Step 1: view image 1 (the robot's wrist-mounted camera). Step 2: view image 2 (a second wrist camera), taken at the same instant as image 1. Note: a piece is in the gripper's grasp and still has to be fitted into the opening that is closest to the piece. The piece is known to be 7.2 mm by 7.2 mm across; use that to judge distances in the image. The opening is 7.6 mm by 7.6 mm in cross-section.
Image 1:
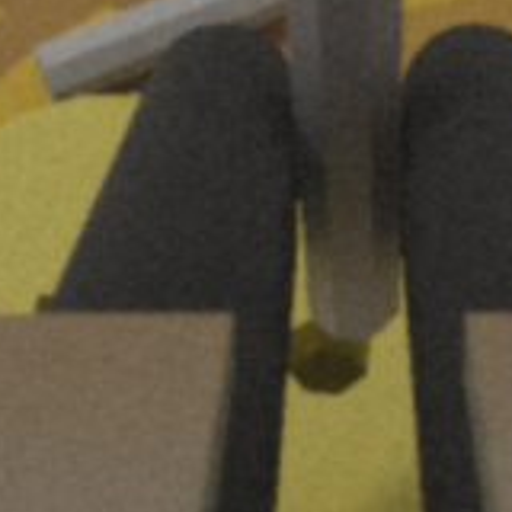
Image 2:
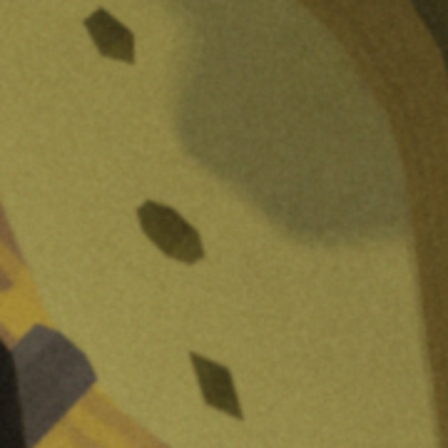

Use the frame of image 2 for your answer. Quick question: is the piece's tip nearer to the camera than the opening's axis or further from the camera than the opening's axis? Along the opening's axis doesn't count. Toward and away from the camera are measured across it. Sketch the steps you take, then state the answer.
Image 2: tip at [63, 356], opening at [169, 233]
Image 1: tip at [353, 296], opening at [327, 353]
Let g be the gap along the axis, d the offset away from image 2's camera, and s the offset to the right in image 2
s ≈ 0.9 mm
In image 2 it looks 13.8 mm out along the axis: 0.87 g + 0.49 d = 13.8
In image 1 it looks 2.4 mm across the axis (right is positive): -0.62 d - 0.79 s = 2.4
Solving: g = 18.7 mm, d = -5.0 mm
Answer: nearer

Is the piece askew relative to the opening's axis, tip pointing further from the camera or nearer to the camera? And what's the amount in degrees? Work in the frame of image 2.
0°

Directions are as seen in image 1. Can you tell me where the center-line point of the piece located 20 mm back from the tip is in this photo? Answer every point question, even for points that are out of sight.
[349, 160]

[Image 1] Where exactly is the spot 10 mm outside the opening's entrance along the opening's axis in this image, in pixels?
[324, 300]

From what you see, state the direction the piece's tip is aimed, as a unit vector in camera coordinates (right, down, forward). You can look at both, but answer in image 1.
[0.02, 0.68, 0.74]

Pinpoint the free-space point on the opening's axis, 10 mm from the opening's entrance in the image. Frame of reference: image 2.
[102, 302]

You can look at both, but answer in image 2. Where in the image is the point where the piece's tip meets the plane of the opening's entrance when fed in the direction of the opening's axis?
[195, 219]

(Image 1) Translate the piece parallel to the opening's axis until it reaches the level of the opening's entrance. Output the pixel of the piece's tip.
[357, 398]
